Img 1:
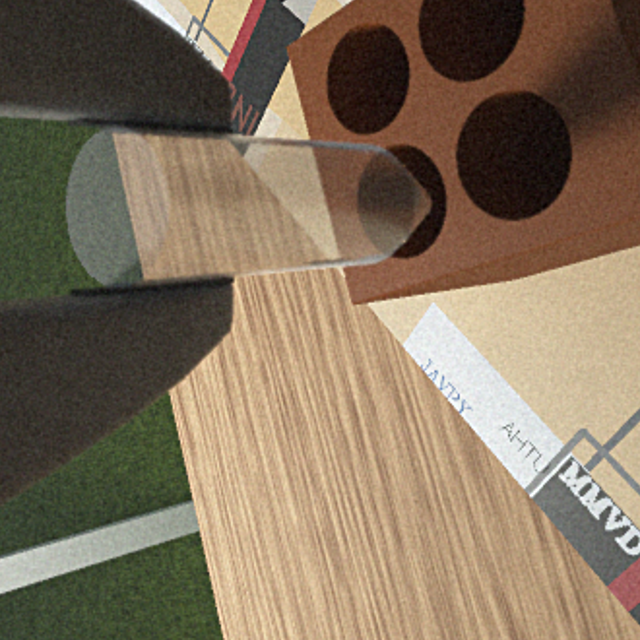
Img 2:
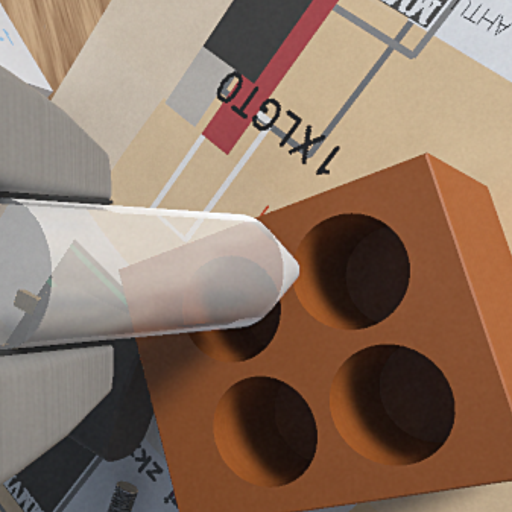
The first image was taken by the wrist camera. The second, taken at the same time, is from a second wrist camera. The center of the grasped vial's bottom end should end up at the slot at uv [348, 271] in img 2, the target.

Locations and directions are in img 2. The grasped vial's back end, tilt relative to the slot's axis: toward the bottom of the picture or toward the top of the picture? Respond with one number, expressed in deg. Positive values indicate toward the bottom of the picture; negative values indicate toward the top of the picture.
3

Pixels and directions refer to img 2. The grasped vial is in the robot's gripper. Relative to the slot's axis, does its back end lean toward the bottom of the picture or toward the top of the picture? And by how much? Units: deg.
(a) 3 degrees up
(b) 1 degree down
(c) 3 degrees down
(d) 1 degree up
c

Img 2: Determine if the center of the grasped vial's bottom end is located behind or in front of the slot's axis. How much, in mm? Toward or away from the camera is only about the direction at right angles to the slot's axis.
behind, 11 mm

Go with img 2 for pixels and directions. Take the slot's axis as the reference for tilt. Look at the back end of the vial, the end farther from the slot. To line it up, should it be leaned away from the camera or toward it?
Toward it

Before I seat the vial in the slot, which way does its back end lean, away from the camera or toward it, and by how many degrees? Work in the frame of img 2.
Away from the camera, by 9 degrees.
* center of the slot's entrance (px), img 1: [399, 201]
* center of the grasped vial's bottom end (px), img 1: [419, 203]
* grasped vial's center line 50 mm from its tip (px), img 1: [258, 205]
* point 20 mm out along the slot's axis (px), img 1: [334, 205]
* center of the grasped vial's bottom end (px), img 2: [287, 270]
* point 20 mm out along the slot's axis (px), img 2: [315, 268]
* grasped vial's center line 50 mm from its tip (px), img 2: [136, 272]
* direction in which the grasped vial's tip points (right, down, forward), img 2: [0.73, -0.01, 0.69]
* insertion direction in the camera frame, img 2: [0.61, 0.02, 0.79]
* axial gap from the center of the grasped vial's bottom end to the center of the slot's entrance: 7 mm
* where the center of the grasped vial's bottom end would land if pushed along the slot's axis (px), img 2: [299, 271]
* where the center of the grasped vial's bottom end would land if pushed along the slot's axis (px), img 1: [440, 202]
